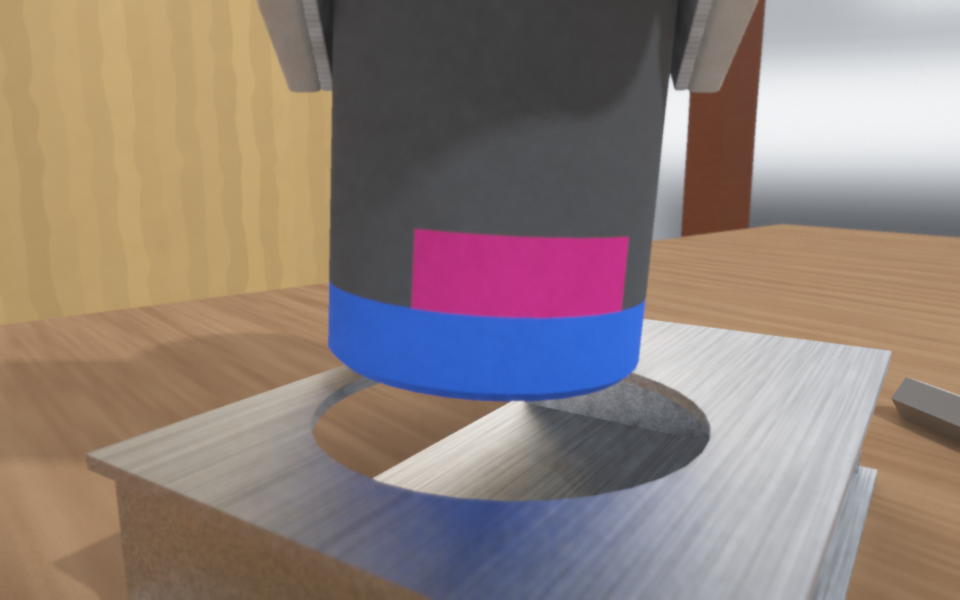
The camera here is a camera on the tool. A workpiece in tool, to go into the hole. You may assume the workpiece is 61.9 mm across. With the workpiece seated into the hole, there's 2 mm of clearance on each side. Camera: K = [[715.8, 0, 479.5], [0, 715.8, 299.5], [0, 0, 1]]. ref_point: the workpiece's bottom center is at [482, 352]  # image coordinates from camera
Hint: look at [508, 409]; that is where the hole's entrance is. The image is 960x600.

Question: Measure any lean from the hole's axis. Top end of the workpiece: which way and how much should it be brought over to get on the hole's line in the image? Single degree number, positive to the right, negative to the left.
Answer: -3°
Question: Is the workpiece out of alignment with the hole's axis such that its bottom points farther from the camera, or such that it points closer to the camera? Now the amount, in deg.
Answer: 0°
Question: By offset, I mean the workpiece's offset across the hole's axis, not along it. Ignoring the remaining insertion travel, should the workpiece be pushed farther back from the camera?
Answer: No.
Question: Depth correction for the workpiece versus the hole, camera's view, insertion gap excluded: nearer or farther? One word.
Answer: nearer
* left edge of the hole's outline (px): [317, 407]
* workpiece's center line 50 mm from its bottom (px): [498, 98]
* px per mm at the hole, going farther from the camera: 2.0
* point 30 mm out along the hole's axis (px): [510, 234]
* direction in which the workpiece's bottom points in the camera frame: [-0.06, 0.98, 0.20]
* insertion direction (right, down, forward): [0.00, 0.98, 0.20]
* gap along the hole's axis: 3 mm
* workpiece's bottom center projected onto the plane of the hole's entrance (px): [482, 367]
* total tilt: 3°
